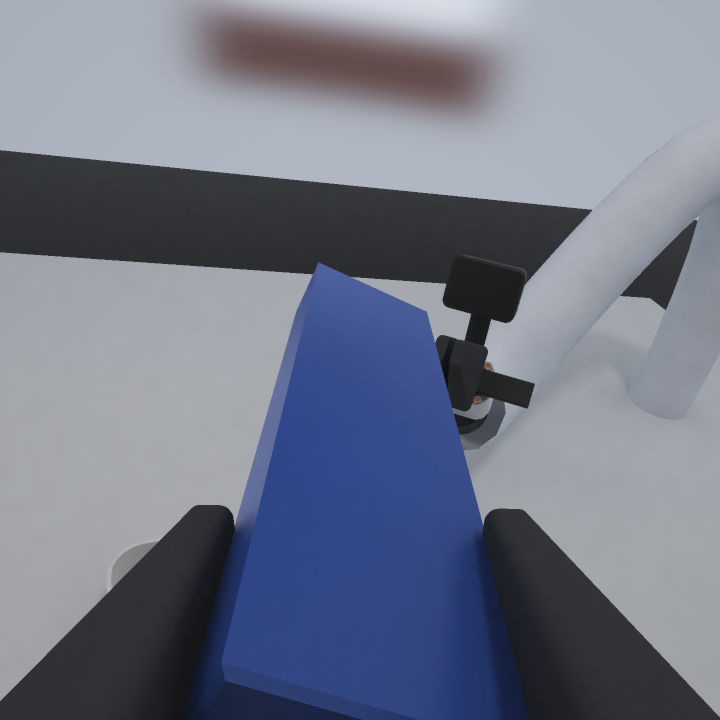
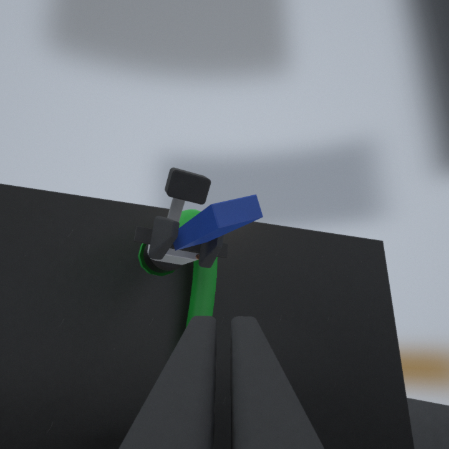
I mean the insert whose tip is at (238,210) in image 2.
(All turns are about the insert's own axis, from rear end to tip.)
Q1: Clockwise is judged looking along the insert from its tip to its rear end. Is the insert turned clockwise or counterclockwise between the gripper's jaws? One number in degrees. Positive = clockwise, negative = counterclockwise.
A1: -25

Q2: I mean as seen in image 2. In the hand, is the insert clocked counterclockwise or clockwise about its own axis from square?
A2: counterclockwise

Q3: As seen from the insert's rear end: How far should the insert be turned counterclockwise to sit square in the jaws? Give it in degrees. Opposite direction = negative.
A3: 25

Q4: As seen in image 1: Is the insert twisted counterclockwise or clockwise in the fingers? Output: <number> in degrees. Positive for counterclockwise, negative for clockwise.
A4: -25

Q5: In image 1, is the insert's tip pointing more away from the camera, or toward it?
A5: away
